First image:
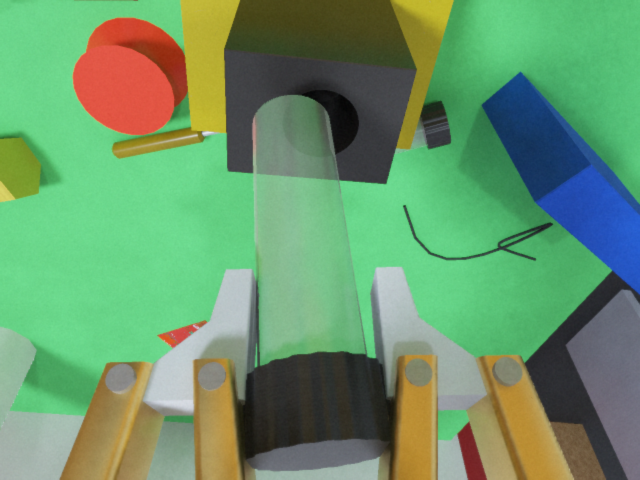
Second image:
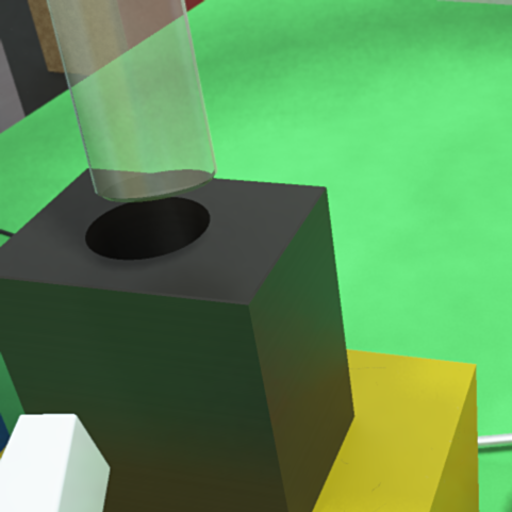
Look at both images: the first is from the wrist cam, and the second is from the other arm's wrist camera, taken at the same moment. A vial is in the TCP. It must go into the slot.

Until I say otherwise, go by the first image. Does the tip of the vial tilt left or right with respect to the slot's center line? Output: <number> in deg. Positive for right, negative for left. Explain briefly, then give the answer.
Tip at (291, 123)
50 mm back along its center line: (306, 286)
If it were straight, that would be at (284, 258)
The difference has a component of 21.2 px right
At about 4.98 px/mm, that's 21.2 / 4.98 = 4.3 mm
Its rear end leans asin(4.3 / 50) = 5° that way, so its tip points left
Answer: -5
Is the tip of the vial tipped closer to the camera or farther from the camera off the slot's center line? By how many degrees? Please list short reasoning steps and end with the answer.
Tip at (291, 123)
50 mm back along its center line: (306, 286)
If it were straight, that would be at (284, 258)
The difference has a component of 32.0 px farther from the camera
At about 3.29 px/mm, that's 32.0 / 3.29 = 9.7 mm
Its rear end leans asin(9.7 / 50) = 11° that way, so its tip points closer to the camera
Answer: closer, 11°
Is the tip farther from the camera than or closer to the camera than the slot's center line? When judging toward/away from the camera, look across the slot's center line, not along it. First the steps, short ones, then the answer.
The first image: tip at (291, 123), slot at (320, 125)
The second image: tip at (158, 185), slot at (148, 226)
Let g be the gap along the axis, d the offset away from the first image's camera, and s the offset to the right in the first image
s ≈ -8.5 mm
In the first image it looks -0.7 mm out along the axis: 0.51 g + 0.86 d + 0.05 s = -0.7
In the second image it looks 6.6 mm out along the axis: 0.88 g + 0.42 d + 0.23 s = 6.6
Solving: g = 13.8 mm, d = -8.5 mm
Answer: closer
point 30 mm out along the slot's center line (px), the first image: (323, 185)
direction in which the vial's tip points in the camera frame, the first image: [-0.10, -0.81, 0.58]
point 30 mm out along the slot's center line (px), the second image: (109, 75)
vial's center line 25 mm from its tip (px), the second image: (124, 36)
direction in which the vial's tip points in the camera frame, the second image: [0.10, 0.90, 0.41]
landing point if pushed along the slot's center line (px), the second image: (174, 252)
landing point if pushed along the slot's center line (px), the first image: (292, 99)
